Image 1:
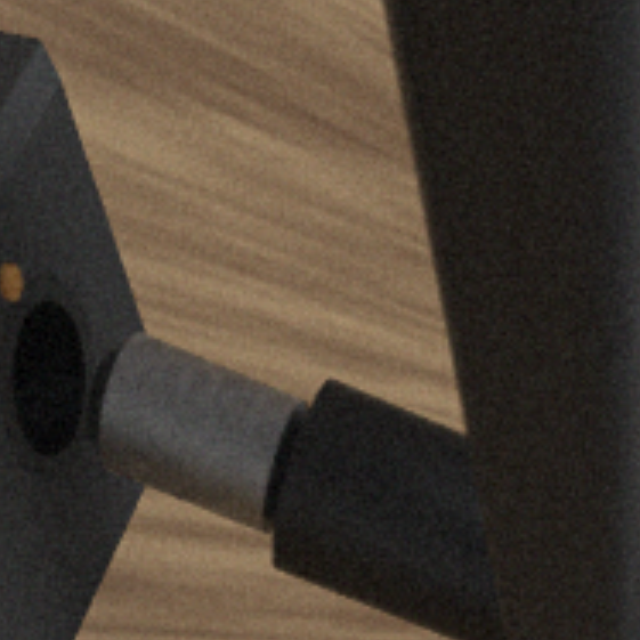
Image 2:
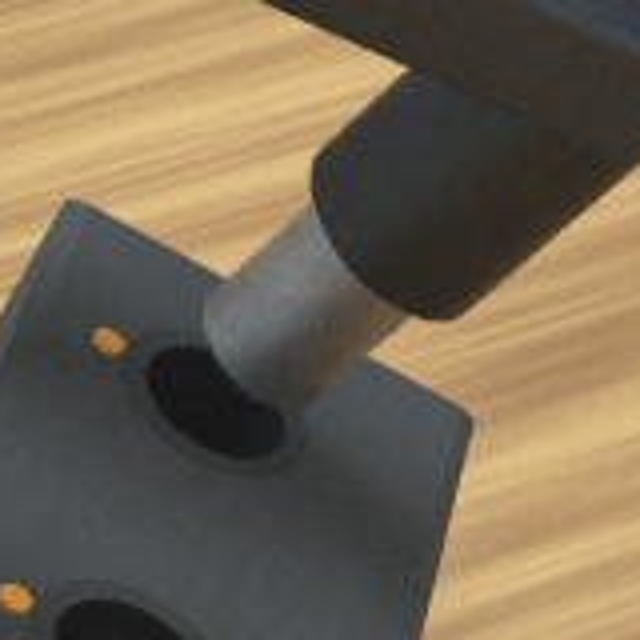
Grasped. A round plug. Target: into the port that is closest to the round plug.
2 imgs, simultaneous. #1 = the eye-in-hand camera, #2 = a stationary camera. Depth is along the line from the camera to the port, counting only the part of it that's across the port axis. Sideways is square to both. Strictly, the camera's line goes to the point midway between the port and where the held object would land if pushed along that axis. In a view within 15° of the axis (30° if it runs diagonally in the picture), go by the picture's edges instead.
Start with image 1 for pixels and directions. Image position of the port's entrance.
[49, 380]
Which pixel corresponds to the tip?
[106, 394]
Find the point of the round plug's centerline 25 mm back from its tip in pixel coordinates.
[455, 537]
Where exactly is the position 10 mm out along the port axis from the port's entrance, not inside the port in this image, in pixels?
[189, 410]
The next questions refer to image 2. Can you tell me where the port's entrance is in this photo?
[215, 402]
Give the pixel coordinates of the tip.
[247, 360]
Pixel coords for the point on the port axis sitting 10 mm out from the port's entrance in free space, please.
[287, 289]
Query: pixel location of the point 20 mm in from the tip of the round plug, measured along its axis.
[459, 173]
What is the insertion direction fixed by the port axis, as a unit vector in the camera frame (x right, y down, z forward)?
[-0.49, 0.60, 0.63]
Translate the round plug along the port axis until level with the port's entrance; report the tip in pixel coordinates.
[219, 404]
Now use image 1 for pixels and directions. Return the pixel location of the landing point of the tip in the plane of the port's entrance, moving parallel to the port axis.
[51, 382]
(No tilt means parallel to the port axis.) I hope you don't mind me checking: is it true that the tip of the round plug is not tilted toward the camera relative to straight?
No
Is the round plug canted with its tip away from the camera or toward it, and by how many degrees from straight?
Tip toward the camera, 9°
